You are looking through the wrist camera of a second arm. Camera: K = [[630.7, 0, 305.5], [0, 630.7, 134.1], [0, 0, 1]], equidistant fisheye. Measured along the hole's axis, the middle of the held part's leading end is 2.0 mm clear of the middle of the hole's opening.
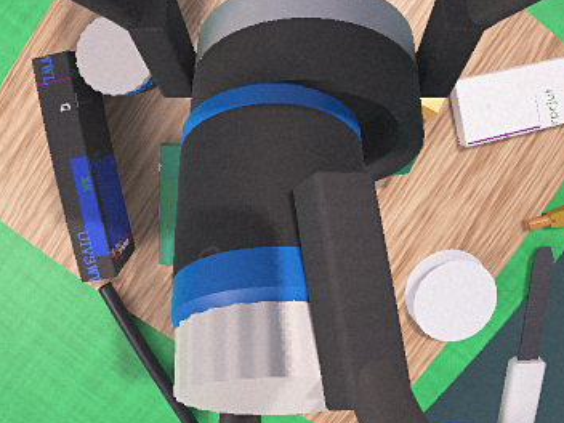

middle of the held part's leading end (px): (270, 132)
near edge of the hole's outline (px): (309, 94)
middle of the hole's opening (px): (306, 145)
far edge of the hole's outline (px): (303, 183)
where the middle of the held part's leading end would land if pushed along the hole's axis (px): (271, 124)

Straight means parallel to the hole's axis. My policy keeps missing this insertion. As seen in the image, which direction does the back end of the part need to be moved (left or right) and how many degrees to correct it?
Left, 3 degrees

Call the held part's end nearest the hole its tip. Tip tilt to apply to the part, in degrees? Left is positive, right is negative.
-3°
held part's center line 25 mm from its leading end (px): (273, 240)

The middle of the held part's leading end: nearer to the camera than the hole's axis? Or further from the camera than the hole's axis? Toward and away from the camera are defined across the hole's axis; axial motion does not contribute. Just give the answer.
nearer

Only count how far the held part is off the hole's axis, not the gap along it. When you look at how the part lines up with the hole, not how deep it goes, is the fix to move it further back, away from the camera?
Yes
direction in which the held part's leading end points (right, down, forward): [-0.05, -0.82, 0.57]
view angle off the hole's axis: 62 degrees

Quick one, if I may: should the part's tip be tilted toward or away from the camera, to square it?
Toward
